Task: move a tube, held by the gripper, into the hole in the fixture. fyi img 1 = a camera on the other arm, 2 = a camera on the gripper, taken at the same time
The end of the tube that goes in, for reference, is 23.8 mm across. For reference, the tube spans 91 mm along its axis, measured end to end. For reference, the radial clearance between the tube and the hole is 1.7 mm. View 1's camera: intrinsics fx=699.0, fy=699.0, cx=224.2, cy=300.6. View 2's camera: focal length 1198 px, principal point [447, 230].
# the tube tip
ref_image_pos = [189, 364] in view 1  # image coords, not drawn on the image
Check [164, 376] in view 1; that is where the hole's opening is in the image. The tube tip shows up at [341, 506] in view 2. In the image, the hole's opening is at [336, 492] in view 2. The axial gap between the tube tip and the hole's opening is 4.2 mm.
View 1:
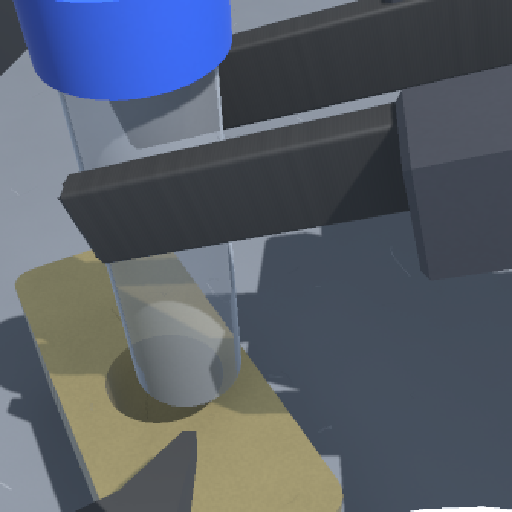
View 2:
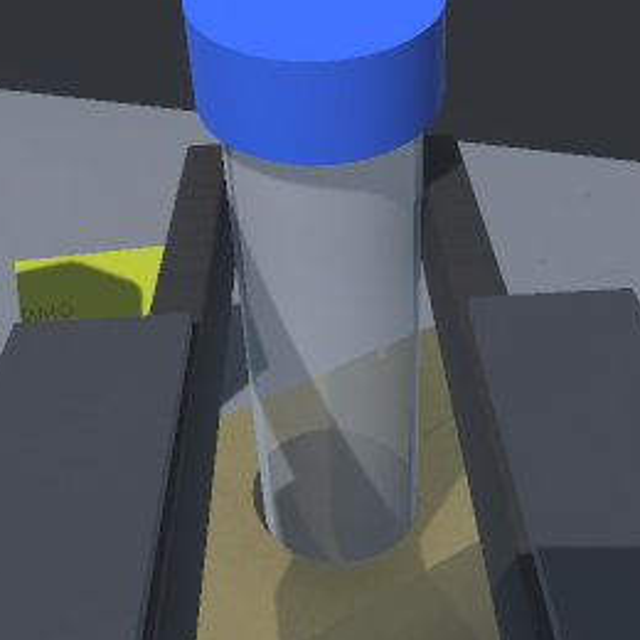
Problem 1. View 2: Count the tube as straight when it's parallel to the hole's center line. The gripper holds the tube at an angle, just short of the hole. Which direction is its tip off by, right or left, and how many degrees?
Right, 7 degrees
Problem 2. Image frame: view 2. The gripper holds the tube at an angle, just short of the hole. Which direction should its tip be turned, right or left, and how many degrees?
Left, 7 degrees
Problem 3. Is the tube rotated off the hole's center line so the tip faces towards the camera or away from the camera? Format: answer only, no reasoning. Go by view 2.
Away
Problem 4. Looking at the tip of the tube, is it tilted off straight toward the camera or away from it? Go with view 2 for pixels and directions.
Away
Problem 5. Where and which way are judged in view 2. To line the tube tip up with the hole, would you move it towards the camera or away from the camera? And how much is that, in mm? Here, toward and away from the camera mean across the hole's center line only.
Away, 6 mm
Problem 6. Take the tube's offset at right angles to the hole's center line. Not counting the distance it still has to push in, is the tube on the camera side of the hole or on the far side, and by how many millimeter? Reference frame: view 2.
On the camera side, 6 mm.
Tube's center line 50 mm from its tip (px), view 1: [158, 193]
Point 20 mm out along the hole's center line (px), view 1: [152, 312]
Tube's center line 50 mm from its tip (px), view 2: [329, 269]
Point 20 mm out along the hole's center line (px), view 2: [348, 408]
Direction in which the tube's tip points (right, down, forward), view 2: [-0.03, 0.77, 0.64]
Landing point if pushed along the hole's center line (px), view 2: [339, 523]
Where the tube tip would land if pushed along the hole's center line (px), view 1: [190, 376]
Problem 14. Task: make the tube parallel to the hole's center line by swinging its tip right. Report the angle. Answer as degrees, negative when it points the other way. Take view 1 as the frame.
-1
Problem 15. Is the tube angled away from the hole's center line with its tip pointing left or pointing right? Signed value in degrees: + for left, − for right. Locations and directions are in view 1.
-1
